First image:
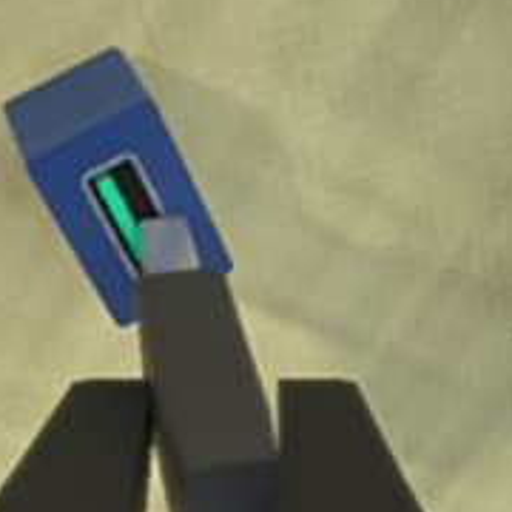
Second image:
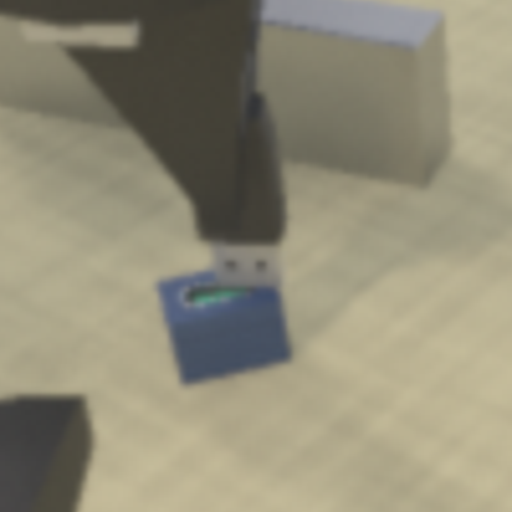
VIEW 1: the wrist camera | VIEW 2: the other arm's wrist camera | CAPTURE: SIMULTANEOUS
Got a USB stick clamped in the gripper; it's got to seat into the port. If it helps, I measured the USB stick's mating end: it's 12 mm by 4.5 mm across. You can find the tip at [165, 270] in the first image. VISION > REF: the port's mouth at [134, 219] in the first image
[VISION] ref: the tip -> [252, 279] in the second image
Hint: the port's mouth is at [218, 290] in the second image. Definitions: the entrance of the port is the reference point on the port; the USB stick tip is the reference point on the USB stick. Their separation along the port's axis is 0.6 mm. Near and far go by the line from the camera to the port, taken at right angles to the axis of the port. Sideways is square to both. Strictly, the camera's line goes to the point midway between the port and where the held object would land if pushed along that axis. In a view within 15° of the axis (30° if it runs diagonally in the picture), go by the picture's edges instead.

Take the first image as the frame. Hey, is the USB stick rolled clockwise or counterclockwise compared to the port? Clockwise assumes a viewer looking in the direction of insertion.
clockwise
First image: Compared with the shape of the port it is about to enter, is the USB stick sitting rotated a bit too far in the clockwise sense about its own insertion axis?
Yes
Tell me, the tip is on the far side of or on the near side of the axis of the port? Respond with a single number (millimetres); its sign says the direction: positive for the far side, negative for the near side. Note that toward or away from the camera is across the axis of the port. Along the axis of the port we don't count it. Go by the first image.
+6
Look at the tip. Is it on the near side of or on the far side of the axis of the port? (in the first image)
far side
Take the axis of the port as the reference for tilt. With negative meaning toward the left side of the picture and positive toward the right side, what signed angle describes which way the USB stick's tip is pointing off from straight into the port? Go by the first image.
+6.5°
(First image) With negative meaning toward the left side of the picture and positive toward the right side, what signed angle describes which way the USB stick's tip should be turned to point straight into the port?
-6.5°
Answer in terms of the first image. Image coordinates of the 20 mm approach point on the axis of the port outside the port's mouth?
[186, 320]
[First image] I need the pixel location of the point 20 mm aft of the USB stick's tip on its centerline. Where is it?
[196, 386]
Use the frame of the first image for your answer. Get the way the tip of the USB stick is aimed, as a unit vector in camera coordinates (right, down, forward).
[-0.21, -0.61, 0.76]
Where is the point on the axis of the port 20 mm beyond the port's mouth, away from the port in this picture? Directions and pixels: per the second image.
[199, 198]
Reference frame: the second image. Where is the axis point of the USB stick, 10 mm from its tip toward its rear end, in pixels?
[245, 238]
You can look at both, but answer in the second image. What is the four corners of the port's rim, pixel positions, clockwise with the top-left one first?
[182, 289], [249, 275], [255, 290], [186, 305]
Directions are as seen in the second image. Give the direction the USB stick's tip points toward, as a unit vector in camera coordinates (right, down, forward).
[-0.01, 0.63, 0.78]
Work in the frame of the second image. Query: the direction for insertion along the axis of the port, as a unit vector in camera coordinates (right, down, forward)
[0.02, 0.71, 0.70]
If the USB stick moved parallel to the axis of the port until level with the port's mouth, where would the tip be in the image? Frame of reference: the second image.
[252, 281]
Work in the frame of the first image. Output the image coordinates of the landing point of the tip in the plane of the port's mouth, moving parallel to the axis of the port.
[164, 267]
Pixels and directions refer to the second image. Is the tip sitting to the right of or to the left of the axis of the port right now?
right
